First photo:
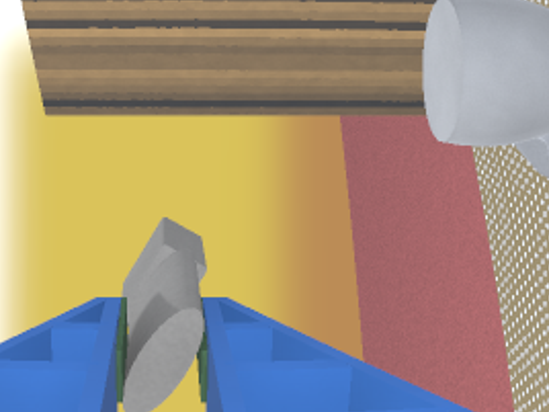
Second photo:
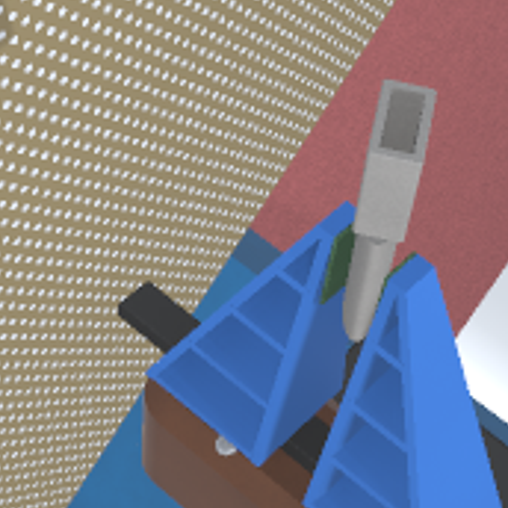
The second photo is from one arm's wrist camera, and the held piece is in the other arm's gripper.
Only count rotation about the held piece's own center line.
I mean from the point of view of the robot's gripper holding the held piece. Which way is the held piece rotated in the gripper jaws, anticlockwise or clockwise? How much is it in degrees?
clockwise, 30 degrees
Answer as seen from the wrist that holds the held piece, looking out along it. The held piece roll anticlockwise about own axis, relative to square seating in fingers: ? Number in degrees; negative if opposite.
-30
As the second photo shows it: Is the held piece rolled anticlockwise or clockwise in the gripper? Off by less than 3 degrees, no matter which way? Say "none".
anticlockwise
